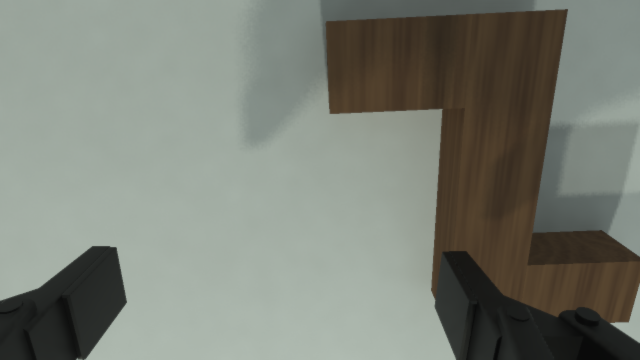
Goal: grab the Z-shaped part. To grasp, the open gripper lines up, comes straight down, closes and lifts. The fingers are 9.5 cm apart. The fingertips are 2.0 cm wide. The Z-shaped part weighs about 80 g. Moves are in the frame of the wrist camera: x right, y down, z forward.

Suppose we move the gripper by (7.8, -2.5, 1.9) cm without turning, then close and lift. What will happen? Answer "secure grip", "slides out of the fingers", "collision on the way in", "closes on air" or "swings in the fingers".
secure grip

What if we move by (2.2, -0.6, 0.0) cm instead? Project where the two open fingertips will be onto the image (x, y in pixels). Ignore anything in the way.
(194, 254) and (509, 258)

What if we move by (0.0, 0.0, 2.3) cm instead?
(155, 259) and (419, 263)

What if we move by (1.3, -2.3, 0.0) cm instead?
(164, 198) and (479, 203)

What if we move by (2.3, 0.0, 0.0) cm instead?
(198, 274) and (514, 279)

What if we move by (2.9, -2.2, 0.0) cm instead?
(218, 201) and (533, 206)
